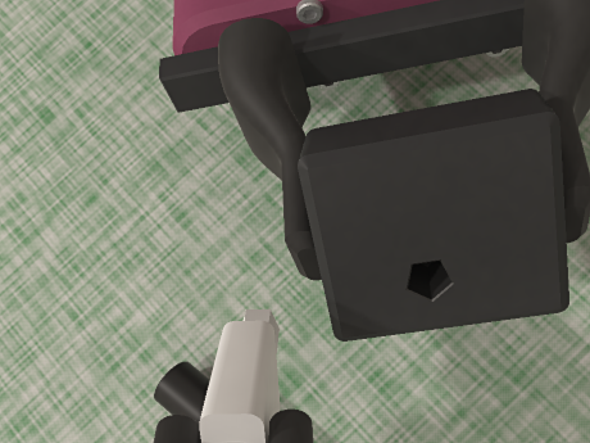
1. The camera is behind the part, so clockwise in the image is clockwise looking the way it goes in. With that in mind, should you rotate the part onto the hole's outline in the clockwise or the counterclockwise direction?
Rotate it in the counterclockwise direction.
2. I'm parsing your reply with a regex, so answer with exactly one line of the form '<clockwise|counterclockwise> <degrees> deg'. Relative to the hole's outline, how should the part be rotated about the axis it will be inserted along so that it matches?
counterclockwise 9 deg
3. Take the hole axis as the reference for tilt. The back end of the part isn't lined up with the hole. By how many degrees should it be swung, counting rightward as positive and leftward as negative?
-3°
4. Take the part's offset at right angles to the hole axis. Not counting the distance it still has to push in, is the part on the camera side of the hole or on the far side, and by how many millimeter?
On the far side, 9.0 mm.
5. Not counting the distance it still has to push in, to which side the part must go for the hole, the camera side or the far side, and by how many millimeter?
To the camera side, 9.0 mm.
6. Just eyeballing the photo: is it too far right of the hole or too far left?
It's too far left.
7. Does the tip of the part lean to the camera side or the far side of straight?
It leans to the camera side, by 4°.
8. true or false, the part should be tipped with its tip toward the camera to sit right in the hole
false
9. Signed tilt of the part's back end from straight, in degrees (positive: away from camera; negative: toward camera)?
+4°
